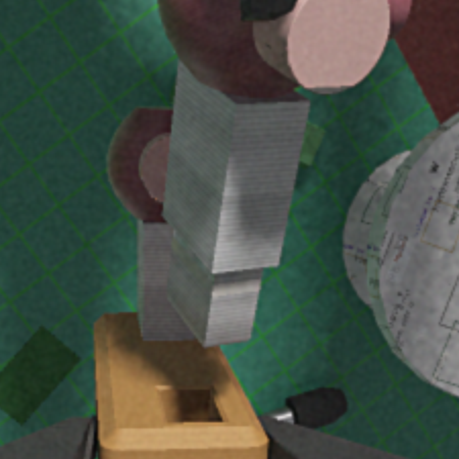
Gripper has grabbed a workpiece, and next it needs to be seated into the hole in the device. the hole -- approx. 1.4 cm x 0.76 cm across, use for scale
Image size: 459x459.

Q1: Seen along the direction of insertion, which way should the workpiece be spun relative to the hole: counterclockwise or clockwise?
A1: It should be spun clockwise.
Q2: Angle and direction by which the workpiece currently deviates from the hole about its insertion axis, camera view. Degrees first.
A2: 18° counterclockwise
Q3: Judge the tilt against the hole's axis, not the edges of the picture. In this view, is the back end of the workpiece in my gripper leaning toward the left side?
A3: No
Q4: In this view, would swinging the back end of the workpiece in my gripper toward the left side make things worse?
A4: No
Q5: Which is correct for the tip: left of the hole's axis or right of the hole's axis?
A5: right
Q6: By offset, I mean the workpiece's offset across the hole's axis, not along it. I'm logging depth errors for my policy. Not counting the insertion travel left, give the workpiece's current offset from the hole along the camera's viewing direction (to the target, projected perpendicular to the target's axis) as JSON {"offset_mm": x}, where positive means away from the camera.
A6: {"offset_mm": -1}
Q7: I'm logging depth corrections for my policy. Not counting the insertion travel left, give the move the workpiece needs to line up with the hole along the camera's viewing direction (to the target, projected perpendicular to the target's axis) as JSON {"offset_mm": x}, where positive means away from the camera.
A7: {"offset_mm": 1}
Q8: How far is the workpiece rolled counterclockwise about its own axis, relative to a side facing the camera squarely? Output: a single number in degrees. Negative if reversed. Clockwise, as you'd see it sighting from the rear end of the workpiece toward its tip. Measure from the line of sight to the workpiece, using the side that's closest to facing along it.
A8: 29
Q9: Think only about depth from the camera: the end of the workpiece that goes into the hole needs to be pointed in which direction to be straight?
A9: Toward the camera
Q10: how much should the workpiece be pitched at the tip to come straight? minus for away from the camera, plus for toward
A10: +17°
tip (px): (206, 319)
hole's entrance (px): (190, 402)
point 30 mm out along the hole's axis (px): (194, 185)
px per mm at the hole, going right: 7.1
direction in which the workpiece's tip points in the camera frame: [-0.09, 0.81, 0.58]
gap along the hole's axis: 12 mm
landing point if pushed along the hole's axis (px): (203, 406)
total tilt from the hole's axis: 18°
